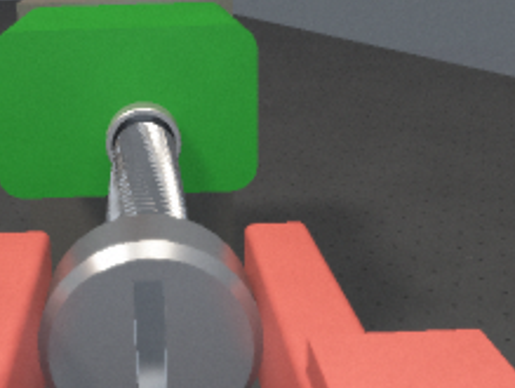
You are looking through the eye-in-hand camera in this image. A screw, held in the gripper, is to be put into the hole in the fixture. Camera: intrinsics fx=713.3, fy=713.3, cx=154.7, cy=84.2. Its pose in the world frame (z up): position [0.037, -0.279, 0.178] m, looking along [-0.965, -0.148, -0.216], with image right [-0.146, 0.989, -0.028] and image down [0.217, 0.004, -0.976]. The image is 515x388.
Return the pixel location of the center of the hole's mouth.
(143, 145)
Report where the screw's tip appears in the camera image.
(144, 151)
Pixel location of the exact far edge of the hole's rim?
(145, 175)
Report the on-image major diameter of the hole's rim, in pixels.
64 px
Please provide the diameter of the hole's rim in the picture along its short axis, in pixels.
61 px
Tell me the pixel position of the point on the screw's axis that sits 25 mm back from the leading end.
(145, 178)
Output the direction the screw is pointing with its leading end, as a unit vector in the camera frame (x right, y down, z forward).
[-0.02, -0.21, 0.98]
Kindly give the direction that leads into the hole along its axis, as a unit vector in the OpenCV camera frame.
[-0.03, -0.21, 0.98]
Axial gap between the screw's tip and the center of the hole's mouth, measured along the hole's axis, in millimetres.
Can't tell exactly from this far: roughly 2 to 26 mm. A closer look would settle it.
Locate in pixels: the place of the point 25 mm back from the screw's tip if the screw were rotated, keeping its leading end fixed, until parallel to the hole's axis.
(146, 178)
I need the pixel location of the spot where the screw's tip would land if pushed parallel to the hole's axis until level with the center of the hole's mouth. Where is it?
(144, 145)
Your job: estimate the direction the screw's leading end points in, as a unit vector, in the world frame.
[-0.99, -0.17, 0.00]
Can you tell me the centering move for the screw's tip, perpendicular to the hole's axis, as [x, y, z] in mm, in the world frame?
[0.0, -0.2, 0.0]
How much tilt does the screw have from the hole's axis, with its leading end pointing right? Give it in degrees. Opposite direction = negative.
0
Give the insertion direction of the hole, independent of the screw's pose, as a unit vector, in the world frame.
[-0.98, -0.18, 0.00]
